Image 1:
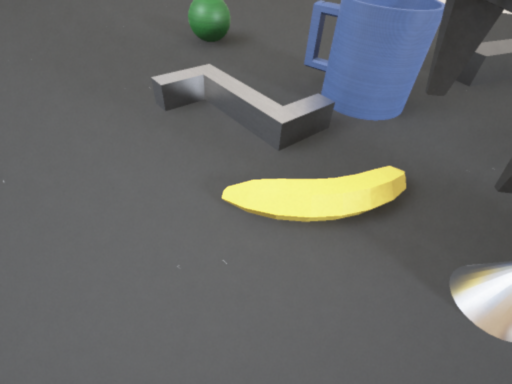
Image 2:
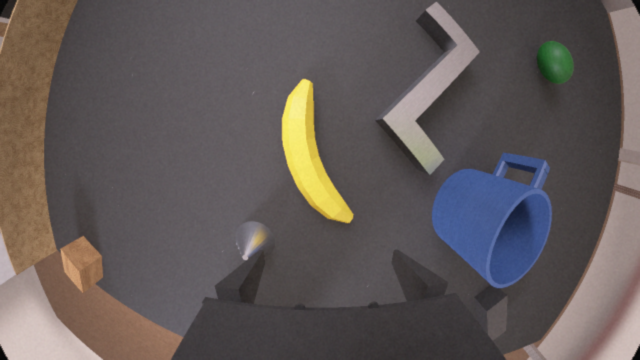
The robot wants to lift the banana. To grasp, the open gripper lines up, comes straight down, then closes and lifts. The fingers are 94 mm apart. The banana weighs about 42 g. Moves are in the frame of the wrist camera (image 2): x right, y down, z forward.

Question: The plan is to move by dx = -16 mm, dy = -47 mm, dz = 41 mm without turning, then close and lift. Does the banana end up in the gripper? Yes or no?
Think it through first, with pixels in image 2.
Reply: Open fingertips: (256, 189) and (363, 190)
Their height above the table: 4 mm
Way in: clear.
The fingers overlap it by 18 mm from their tips.
Width at the pads: 34 mm
Once gripped, the pads press on it head-on.
Weight: about 42 g
Center of mass: (309, 159), 30 mm horizontally from the middle of where it's gripped
The pads can hold that.
Answer: Yes

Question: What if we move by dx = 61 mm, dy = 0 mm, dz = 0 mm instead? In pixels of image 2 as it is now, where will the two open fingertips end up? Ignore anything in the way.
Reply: (349, 257) and (459, 248)

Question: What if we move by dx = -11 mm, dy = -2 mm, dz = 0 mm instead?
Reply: (249, 253) and (378, 254)
